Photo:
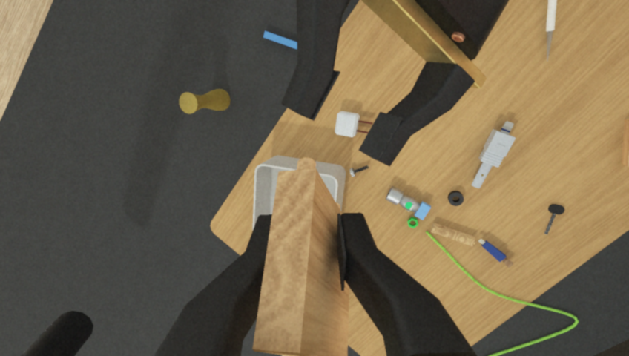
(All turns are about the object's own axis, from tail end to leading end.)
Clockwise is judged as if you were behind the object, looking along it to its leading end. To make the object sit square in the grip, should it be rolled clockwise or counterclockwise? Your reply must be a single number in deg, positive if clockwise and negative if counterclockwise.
17
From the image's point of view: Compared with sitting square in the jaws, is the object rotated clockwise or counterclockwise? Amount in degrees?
17° counterclockwise
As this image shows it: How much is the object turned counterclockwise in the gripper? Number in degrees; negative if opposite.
17
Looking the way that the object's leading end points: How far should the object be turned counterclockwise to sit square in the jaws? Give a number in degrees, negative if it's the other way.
-17
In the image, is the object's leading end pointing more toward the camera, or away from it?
Away
